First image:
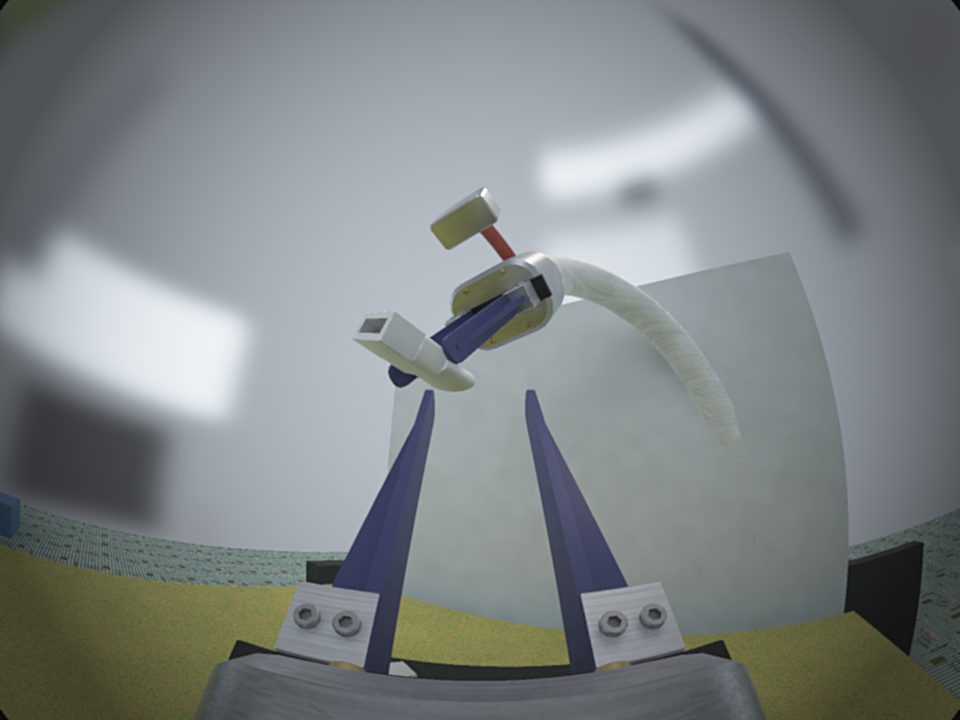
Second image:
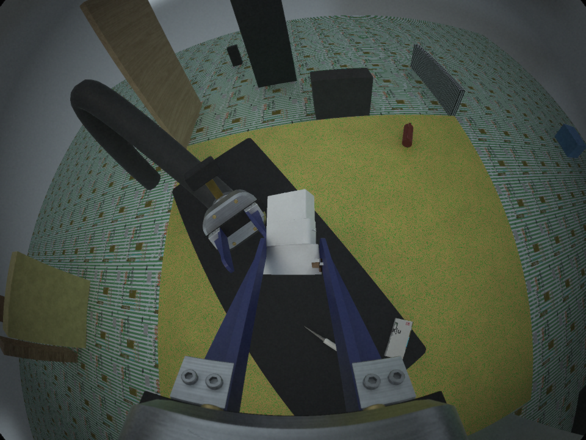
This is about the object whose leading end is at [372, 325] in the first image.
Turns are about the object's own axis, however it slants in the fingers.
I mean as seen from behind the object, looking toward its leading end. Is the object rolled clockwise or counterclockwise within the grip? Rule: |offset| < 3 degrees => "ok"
Counterclockwise

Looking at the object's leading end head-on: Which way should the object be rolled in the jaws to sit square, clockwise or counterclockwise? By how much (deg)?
28 degrees counterclockwise

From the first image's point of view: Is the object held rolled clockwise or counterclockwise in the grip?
Clockwise

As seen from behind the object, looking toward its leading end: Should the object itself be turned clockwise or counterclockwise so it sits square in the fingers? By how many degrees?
28 degrees clockwise
